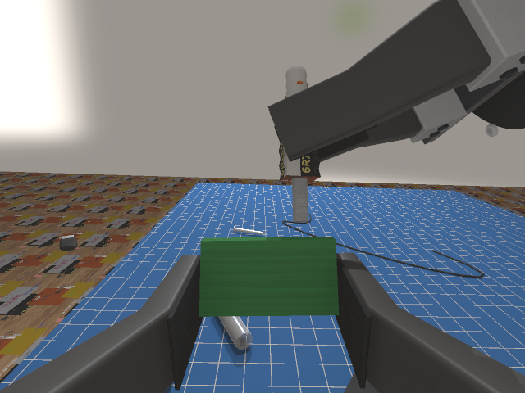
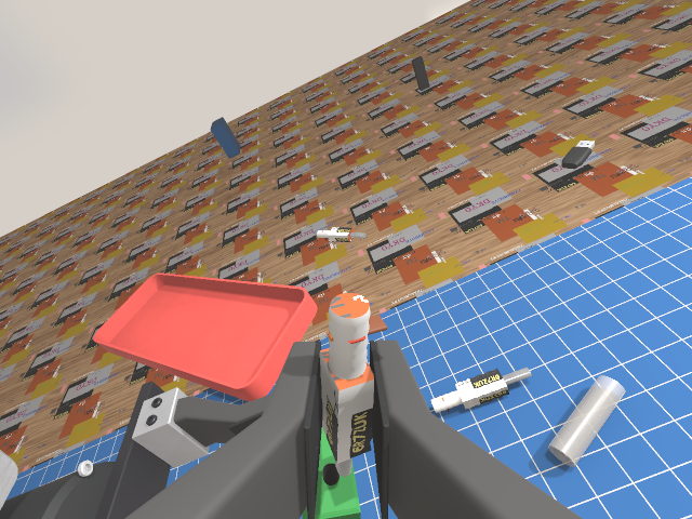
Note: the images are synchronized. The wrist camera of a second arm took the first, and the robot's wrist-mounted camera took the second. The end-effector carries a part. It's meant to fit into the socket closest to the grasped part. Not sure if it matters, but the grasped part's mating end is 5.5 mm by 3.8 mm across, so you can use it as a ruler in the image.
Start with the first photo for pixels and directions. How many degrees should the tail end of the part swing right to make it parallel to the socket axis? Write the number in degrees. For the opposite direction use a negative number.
0.2
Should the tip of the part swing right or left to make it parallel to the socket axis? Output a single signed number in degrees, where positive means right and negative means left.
-0.2
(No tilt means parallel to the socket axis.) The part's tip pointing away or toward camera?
toward
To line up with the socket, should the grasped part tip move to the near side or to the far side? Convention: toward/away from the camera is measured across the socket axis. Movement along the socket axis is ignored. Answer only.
Near side
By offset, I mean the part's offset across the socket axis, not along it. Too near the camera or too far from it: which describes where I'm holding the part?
Too far from it.
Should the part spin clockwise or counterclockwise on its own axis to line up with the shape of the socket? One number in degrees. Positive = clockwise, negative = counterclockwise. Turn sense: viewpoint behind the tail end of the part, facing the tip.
13.6
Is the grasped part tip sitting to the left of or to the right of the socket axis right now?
Right
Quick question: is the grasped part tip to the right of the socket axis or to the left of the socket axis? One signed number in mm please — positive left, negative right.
-1.1
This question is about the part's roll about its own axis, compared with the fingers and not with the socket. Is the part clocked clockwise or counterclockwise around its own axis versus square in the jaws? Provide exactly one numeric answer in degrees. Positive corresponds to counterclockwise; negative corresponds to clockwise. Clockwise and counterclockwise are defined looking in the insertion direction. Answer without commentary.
21.5
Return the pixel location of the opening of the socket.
(297, 236)
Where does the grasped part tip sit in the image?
(300, 221)
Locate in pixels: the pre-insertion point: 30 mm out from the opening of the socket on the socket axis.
(295, 150)
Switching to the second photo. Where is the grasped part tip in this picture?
(343, 467)
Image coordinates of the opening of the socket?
(330, 473)
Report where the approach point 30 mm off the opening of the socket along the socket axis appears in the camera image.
(327, 408)
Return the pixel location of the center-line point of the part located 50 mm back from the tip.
(348, 333)
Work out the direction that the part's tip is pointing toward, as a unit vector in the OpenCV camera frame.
[-0.03, 0.83, 0.55]
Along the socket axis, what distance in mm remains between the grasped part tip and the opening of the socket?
5.3 mm
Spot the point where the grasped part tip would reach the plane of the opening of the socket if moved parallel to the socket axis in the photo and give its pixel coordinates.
(343, 477)
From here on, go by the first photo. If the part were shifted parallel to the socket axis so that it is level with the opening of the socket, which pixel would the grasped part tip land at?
(301, 236)
